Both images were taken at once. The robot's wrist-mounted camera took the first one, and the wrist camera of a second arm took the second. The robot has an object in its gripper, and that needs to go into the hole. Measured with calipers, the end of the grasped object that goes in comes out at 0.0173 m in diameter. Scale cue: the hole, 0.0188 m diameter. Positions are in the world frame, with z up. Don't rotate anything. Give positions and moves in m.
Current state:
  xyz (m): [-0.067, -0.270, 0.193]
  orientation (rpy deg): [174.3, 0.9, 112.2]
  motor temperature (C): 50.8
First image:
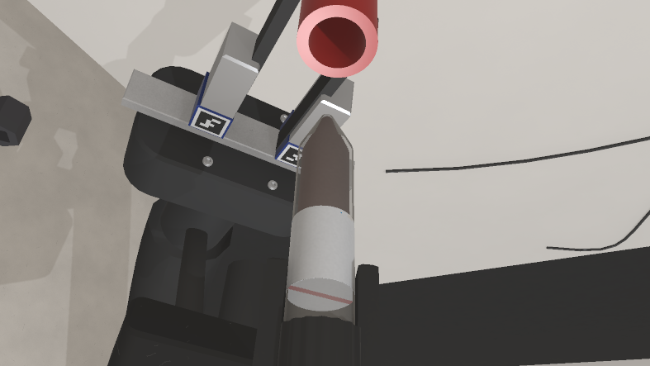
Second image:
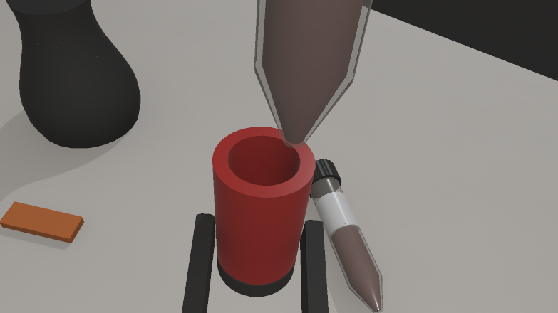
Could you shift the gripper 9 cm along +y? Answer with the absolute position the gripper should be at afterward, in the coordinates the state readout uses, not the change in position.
[-0.067, -0.180, 0.193]
